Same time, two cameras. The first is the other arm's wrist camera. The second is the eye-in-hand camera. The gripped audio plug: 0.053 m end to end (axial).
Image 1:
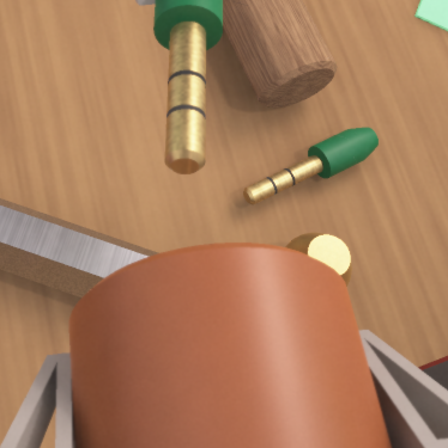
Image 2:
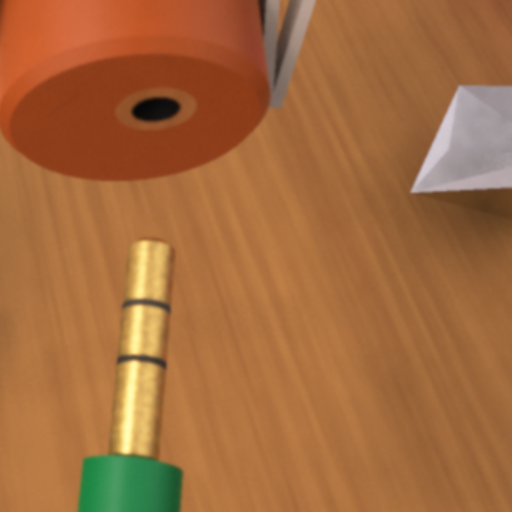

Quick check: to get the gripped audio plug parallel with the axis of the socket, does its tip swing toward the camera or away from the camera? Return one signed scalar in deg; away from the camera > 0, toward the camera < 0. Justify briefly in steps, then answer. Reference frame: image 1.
Tip at (184, 166)
30 mm back along its center line: (188, 30)
If it were straight, that would be at (162, 29)
The difference has a component of 3.7 px away from the camera
At about 3.89 px/mm, that's 3.7 / 3.89 = 1.0 mm
Its back end leans asin(1.0 / 30) = 2° that way, so its tip points toward the camera
Answer: 2

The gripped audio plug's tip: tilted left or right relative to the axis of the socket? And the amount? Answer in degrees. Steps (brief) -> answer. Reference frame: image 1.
Tip at (184, 166)
30 mm back along its center line: (188, 30)
If it were straight, that would be at (162, 29)
The difference has a component of 25.1 px right
At about 5.63 px/mm, that's 25.1 / 5.63 = 4.5 mm
Its back end leans asin(4.5 / 30) = 9° that way, so its tip points left
Answer: left, 9 deg

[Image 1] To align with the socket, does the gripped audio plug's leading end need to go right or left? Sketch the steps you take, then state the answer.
Tip at (184, 166), socket at (188, 293)
Gap along the axis ≈ 21.3 mm
Pushed straight in, it lands at (204, 290)
Its miss has a component of 16.4 px right
Scale that way ≈ 7.15 px/mm
Offset = 16.4 / 7.15 = 2.3 mm
Answer: left

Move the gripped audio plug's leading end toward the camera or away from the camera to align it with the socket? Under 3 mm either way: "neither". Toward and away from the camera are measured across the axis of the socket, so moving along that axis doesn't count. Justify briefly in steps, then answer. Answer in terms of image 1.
Image 1: tip at (184, 166), socket at (188, 293)
Image 2: tip at (152, 244), socket at (155, 109)
Let g be the gap along the axis, d the offset away from image 1's camera, and s the offset to the right in image 1
s ≈ 2.3 mm
In image 1 it looks 19.4 mm out along the axis: 0.9 g - 0.43 d = 19.4
In image 2 it looks 17.7 mm out along the axis: 0.86 g + 0.48 d - 0.17 s = 17.7
Solving: g = 21.3 mm, d = -0.5 mm
Answer: neither
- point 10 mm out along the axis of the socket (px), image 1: (179, 232)
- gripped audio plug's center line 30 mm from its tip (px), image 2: (132, 466)
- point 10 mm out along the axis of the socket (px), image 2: (161, 171)
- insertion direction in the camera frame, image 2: [-0.02, -0.93, 0.37]
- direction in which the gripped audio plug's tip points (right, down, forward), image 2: [0.14, -0.92, 0.36]
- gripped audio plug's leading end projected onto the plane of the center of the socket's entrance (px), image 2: (141, 106)
